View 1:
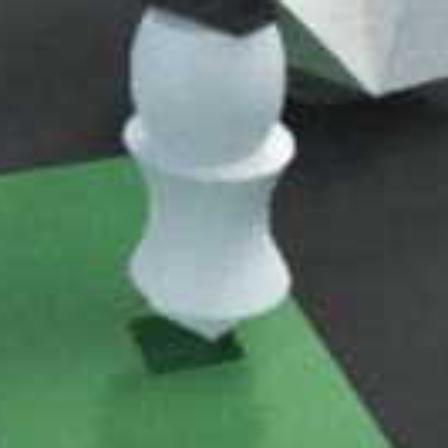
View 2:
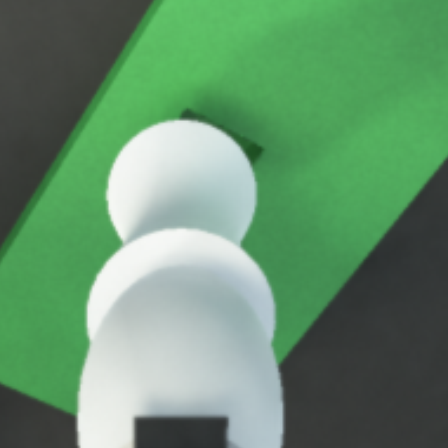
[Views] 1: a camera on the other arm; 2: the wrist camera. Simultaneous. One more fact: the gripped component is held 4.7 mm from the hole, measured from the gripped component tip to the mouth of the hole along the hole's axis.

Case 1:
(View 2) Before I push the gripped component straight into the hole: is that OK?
Not yet. Twist the gripped component 30° clockwise, as seen from its tail end. Shift the gripped component 2.8 mm right and 1.9 mm farther from the camera. Then slide it straight in.
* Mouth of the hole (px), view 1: (184, 338)
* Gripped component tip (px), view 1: (208, 306)
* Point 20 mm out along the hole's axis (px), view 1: (183, 211)
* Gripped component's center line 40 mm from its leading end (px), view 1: (207, 28)
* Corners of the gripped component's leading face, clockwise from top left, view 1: (152, 308), (205, 275), (265, 304), (212, 340)
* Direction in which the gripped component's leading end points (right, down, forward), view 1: [-0.01, 0.83, 0.56]
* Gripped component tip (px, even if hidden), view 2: (182, 172)
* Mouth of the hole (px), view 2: (202, 163)
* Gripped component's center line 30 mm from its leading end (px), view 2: (180, 360)
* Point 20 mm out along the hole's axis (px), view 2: (205, 264)
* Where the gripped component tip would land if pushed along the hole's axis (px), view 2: (182, 152)
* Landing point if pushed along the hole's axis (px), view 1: (208, 334)
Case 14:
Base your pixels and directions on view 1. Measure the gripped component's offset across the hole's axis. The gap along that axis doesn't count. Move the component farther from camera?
No
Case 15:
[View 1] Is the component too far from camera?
Yes
